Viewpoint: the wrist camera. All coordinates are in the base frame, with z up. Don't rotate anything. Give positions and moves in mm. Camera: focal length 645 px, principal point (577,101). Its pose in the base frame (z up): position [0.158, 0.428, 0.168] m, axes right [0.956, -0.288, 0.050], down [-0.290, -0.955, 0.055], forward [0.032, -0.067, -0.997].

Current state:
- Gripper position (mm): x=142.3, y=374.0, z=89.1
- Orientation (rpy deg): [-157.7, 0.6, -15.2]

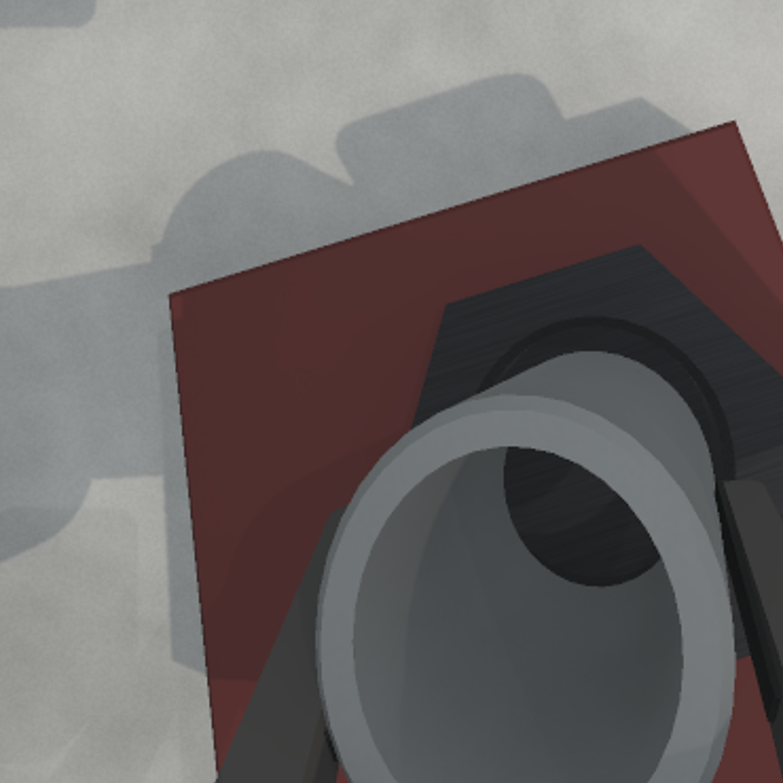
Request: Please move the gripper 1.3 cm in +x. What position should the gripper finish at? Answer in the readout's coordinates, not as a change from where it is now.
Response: x=155.3, y=374.0, z=89.1
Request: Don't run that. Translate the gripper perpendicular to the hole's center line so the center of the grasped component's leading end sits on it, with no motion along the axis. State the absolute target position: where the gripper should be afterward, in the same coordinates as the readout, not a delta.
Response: x=143.0, y=375.3, z=88.6
